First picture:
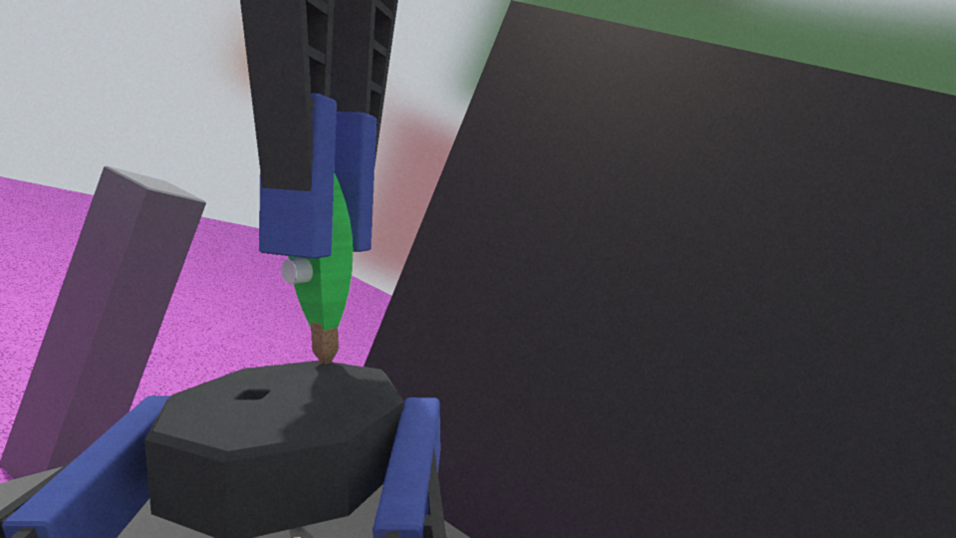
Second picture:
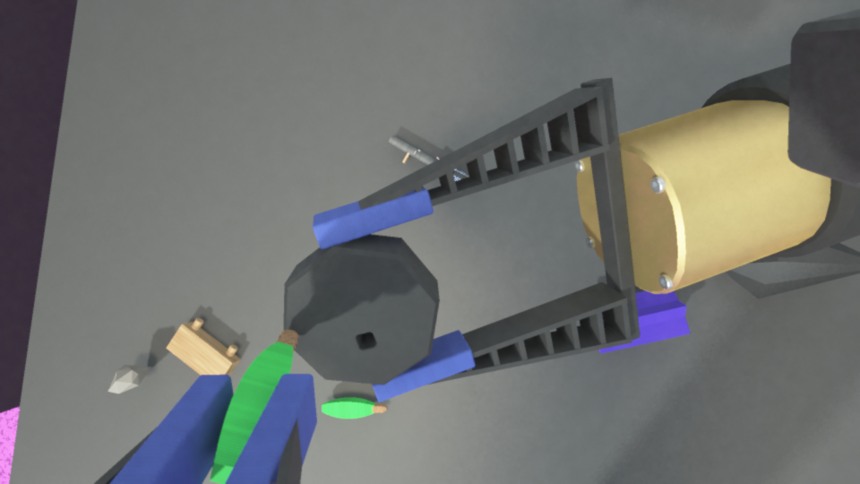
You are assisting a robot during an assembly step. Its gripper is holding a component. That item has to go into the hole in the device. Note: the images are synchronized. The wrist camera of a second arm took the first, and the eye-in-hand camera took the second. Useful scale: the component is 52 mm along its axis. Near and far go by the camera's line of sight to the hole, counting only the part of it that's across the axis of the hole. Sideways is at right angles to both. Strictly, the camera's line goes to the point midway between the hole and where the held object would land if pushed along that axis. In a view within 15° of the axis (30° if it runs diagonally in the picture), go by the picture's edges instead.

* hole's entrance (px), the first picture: (252, 394)
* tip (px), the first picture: (326, 362)
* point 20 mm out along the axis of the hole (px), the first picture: (248, 305)
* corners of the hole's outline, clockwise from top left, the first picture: (233, 399), (245, 389), (271, 389), (260, 399)
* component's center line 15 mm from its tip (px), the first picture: (323, 306)
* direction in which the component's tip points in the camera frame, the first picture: [0.02, 0.99, 0.10]
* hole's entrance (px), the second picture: (366, 341)
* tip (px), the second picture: (291, 333)
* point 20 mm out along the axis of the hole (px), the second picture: (358, 381)
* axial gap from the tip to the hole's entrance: 0.2 mm
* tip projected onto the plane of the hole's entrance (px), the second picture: (291, 332)
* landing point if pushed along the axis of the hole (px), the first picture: (326, 363)

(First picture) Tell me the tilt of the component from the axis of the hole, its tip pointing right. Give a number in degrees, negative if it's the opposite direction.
+1

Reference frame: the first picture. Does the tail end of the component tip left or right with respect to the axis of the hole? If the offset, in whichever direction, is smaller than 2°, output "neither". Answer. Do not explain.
neither

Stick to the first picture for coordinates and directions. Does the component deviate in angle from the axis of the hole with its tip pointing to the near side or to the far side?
near side

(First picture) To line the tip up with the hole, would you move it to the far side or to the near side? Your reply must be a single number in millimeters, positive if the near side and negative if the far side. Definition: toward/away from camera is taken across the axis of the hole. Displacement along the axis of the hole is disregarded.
+16.8

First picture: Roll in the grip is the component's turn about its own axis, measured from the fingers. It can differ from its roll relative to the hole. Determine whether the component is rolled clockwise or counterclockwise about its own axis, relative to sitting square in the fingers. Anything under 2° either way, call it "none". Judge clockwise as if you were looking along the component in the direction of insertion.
clockwise

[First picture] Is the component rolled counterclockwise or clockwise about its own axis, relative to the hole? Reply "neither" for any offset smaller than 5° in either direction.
clockwise

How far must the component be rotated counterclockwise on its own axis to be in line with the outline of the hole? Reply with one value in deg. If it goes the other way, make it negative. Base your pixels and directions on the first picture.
+35

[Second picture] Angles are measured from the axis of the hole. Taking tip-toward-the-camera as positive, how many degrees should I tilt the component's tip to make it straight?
-2 degrees
